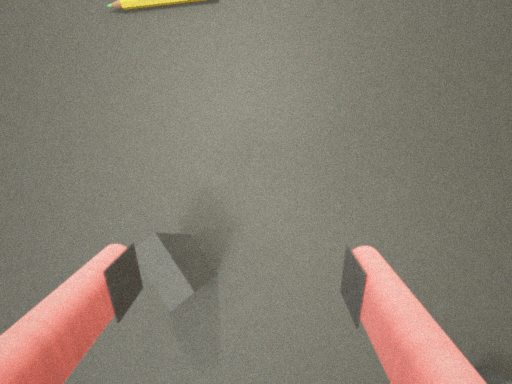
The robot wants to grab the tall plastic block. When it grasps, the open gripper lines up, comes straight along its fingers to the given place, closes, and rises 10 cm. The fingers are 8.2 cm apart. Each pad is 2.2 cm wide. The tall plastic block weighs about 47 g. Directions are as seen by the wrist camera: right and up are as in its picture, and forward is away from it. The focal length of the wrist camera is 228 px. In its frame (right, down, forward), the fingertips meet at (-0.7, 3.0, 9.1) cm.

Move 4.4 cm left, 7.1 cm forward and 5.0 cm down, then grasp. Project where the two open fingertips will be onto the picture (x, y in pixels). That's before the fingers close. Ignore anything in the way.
(128, 303) and (242, 305)

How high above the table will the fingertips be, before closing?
3.6 cm

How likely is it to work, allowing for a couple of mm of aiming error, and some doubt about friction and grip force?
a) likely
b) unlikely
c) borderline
b
